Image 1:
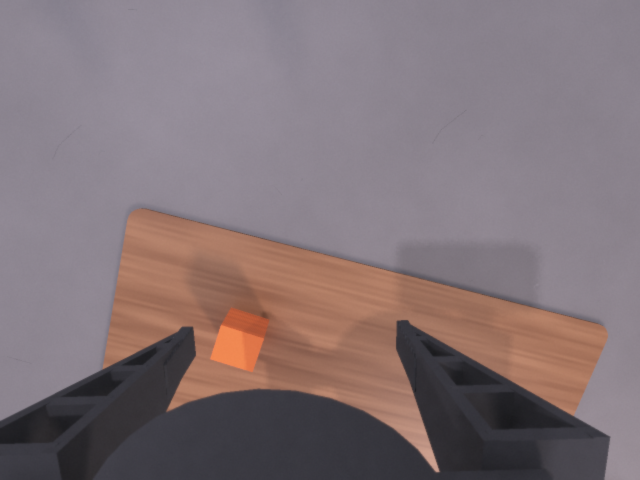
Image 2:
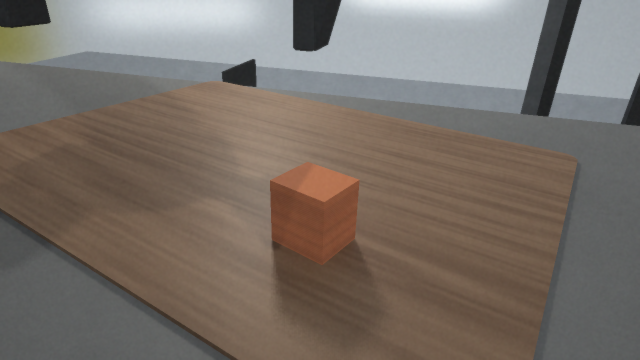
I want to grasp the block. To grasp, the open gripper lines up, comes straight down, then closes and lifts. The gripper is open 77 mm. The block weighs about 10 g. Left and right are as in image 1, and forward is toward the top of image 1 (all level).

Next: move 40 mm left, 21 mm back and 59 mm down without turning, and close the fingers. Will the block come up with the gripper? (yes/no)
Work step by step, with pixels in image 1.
Open fingertips: [156, 328] and [299, 323]
Their height above the table: 13 mm
Way in: clear.
The fingers overlap it by 11 mm from their tips.
Width at the pads: 24 mm
Once gripped, the pads press on it about 5° from head-on.
Weight: about 10 g
Center of mass: [241, 338], 8 mm horizontally from the middle of where it's gripped
The pads can hold that.
Answer: yes
